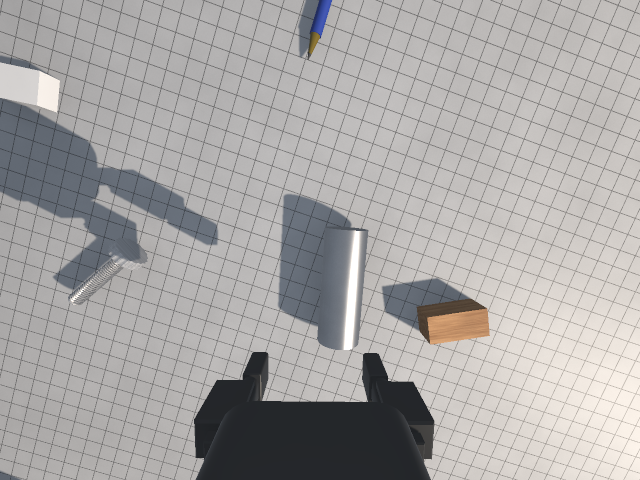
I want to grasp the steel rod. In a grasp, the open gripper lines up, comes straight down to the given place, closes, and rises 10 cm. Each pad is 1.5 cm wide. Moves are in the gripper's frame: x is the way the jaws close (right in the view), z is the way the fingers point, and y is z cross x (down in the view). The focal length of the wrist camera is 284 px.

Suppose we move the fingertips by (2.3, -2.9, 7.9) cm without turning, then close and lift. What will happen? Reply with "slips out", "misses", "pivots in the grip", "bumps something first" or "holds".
holds

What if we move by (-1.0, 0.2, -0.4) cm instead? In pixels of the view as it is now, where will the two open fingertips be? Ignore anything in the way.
(249, 373) and (345, 374)

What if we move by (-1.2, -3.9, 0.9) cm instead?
(251, 297) and (343, 298)

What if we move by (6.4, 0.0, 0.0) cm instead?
(375, 366) and (468, 367)

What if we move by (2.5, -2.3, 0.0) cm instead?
(310, 329) and (405, 330)
